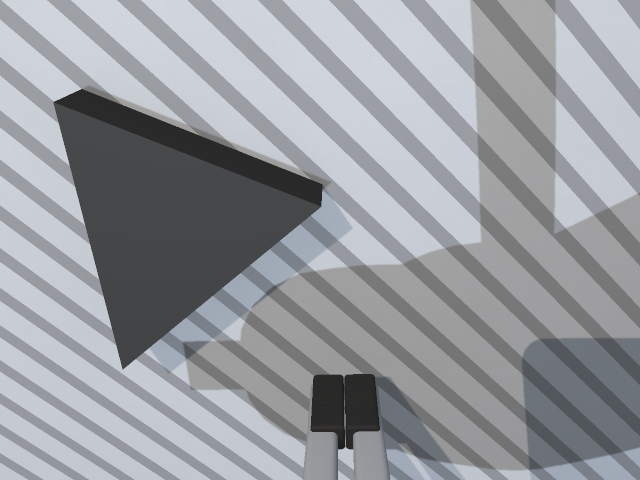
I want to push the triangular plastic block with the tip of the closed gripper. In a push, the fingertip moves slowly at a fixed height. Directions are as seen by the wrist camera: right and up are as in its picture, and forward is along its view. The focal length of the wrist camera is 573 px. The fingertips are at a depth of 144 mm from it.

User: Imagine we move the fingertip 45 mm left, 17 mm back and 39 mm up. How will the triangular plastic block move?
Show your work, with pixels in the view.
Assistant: The push goes from [344, 384] to [145, 230].
In the view, it goes mostly left.
The center of mass is at [174, 223]. Projected to the push's height, it's at [171, 228].
The push's line passes below the center of mass.
Pushing left, below the center of mass, turns it clockwise.
Answer: It slides, and turns clockwise by about 35° (seen from above).
